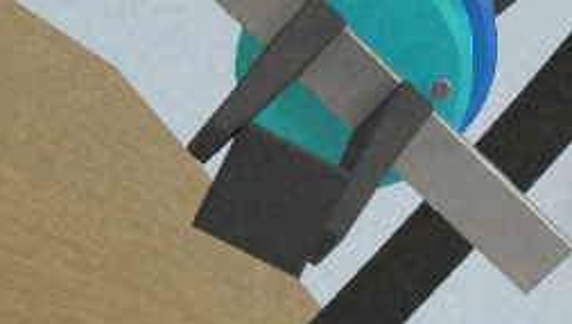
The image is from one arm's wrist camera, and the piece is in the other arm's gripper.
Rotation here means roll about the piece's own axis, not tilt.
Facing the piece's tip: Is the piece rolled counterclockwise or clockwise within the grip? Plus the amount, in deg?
16° counterclockwise
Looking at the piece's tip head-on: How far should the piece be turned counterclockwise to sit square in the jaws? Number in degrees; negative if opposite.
-16
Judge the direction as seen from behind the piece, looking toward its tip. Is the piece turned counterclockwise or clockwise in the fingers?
clockwise
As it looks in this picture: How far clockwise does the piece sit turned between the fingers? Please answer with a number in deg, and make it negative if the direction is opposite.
-16
